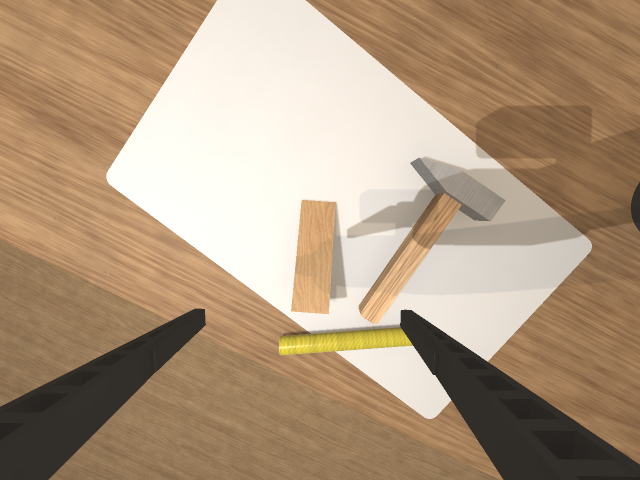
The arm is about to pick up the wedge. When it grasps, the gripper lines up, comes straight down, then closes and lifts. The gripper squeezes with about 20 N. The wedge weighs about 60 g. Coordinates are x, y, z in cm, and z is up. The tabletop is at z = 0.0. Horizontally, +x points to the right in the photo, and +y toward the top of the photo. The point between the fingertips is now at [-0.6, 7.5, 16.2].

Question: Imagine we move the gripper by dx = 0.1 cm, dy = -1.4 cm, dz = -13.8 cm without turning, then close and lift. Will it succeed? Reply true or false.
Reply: true

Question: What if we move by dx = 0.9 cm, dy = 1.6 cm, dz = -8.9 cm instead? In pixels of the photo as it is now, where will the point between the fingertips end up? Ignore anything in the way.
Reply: [322, 252]

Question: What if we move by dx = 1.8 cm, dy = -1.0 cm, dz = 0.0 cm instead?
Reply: [340, 338]

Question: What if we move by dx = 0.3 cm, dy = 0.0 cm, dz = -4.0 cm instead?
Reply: [313, 289]

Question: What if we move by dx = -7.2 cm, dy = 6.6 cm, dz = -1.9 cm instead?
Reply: [170, 181]
